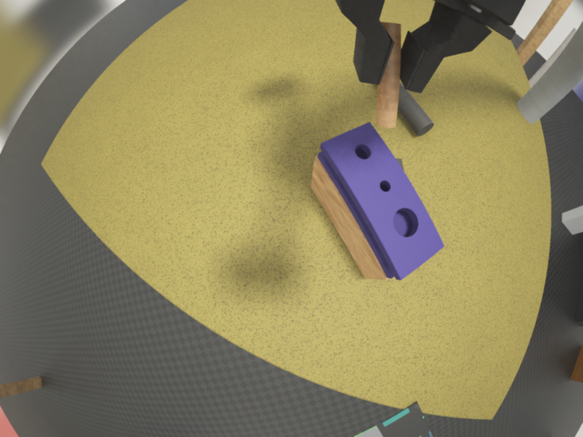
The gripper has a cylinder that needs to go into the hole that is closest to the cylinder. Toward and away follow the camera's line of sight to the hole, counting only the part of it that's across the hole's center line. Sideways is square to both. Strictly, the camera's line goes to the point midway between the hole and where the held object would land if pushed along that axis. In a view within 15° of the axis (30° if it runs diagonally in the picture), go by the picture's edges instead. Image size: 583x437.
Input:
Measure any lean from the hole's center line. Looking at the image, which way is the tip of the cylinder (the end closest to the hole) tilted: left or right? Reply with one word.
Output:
right

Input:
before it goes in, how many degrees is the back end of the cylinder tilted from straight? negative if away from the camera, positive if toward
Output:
-24°

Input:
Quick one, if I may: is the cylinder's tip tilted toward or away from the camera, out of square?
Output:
Toward

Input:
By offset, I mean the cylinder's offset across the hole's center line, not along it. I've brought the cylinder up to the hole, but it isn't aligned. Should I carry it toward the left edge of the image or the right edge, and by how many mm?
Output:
The left edge, 2.0 mm

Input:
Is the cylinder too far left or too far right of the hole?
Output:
right

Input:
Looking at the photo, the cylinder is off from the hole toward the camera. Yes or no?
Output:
No

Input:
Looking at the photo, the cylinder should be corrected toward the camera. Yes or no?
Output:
Yes

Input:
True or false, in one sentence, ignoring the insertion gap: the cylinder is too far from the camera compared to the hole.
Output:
True, it is too far from the camera.
